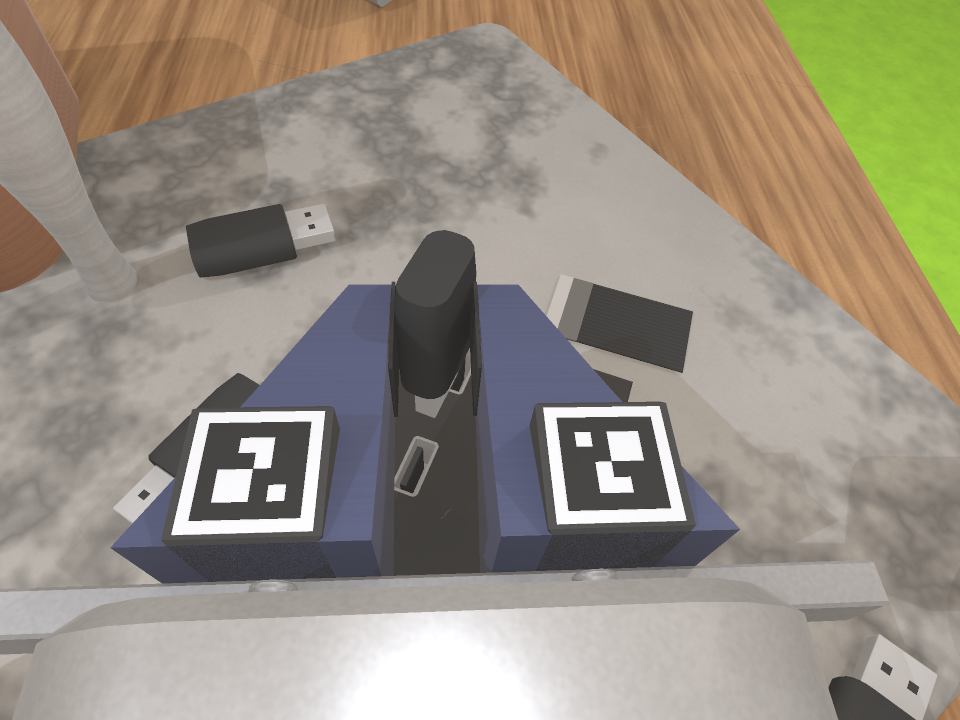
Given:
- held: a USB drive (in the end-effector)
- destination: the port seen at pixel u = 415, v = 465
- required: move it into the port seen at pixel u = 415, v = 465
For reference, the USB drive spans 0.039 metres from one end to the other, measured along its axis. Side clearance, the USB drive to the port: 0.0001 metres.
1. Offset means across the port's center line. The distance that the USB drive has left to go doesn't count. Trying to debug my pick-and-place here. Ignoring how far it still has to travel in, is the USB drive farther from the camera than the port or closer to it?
Farther
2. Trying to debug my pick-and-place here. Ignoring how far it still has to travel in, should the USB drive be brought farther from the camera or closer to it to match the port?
Closer
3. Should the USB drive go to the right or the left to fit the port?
It should go to the left.
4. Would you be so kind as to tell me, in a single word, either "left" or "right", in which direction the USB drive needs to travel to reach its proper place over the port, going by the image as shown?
left
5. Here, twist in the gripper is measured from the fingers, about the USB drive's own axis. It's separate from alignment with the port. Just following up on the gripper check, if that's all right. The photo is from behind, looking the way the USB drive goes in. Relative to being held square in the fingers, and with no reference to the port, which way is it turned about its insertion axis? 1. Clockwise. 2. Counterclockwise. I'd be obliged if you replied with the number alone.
1
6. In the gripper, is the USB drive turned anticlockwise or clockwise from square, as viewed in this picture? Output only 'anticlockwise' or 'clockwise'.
clockwise
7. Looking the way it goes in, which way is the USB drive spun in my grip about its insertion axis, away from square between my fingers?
Clockwise
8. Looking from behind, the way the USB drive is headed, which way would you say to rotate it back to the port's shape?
Counterclockwise.
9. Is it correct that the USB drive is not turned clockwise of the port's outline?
No
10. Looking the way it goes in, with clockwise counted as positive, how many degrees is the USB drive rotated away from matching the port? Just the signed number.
+2
